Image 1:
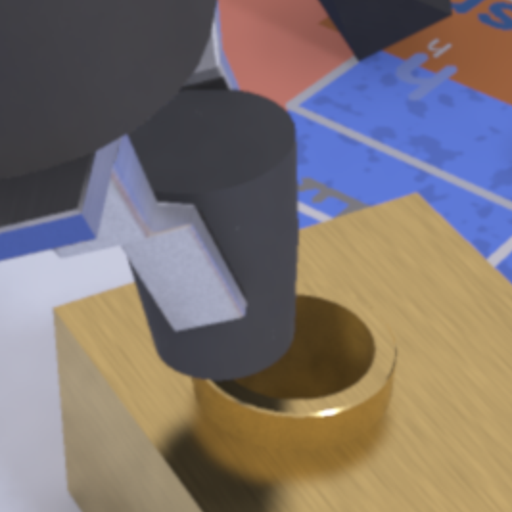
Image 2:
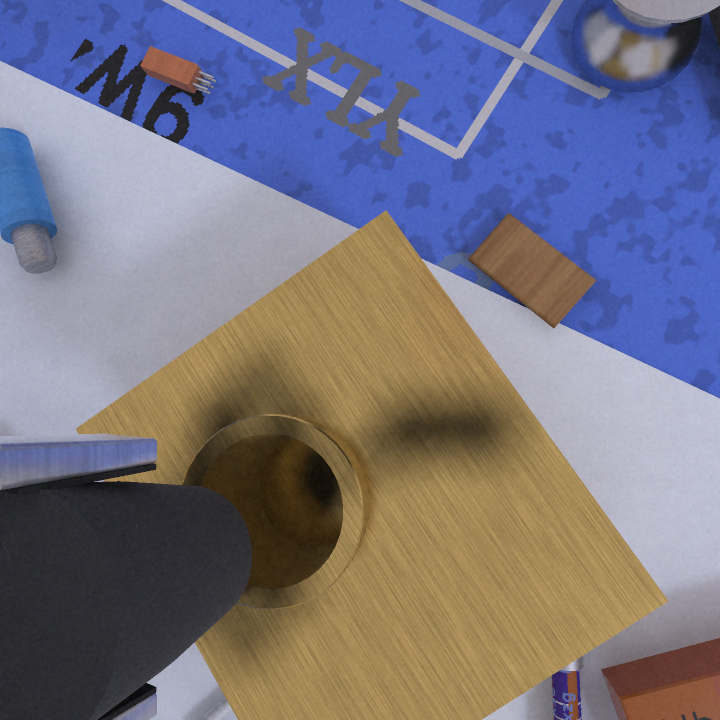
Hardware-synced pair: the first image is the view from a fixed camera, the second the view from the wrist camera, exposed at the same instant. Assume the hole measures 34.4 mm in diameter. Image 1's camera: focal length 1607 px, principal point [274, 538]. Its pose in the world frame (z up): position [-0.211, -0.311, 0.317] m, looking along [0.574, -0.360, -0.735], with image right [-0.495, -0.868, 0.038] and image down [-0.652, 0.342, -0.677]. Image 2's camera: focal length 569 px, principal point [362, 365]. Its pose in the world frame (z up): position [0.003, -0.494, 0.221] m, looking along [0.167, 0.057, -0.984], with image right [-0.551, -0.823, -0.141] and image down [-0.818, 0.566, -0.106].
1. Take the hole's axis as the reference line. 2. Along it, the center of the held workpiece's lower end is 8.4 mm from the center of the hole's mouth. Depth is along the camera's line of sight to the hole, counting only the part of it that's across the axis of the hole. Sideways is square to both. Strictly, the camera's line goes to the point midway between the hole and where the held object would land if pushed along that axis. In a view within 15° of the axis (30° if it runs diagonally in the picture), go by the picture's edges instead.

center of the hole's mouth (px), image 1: [294, 345]
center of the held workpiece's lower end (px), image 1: [223, 334]
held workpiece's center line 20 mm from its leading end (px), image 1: [213, 254]
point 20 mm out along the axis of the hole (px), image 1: [299, 269]
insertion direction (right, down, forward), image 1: [-0.04, 0.68, 0.74]
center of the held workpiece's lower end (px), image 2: [190, 554]
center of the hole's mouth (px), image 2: [268, 510]
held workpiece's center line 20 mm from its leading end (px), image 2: [129, 575]
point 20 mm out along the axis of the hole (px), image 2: [236, 525]
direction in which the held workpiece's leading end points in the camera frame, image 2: [0.25, 0.13, 0.96]
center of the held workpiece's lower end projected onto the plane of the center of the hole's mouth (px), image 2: [206, 546]
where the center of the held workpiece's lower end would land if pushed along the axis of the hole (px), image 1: [223, 365]
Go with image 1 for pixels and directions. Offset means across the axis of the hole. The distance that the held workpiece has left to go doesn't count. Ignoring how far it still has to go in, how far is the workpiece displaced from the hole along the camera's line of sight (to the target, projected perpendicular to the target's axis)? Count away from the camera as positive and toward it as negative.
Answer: -7.6 mm
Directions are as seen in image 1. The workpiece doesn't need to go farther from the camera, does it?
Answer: Yes, it does.
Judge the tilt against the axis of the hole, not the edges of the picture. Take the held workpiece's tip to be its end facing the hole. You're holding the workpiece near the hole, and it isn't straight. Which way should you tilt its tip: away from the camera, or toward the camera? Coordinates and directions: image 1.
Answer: away
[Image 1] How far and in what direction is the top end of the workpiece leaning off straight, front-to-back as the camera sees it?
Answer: 2° away from the camera
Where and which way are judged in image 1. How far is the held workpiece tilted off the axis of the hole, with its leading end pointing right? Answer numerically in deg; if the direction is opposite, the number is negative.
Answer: 7
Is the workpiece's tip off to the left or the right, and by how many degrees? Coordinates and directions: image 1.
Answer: The right, 7°
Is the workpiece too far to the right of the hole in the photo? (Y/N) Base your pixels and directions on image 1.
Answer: N
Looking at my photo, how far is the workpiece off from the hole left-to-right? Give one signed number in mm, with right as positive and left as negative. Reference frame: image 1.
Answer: -14.8 mm
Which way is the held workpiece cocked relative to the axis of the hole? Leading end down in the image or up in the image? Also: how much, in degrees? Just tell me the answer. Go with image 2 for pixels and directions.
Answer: down, 4 deg
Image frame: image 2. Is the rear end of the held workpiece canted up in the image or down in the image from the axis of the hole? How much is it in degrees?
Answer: up, 4 deg
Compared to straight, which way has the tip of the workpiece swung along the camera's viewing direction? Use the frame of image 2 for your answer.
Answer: Toward the camera
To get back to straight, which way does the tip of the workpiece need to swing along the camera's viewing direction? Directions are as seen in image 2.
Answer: Away from the camera
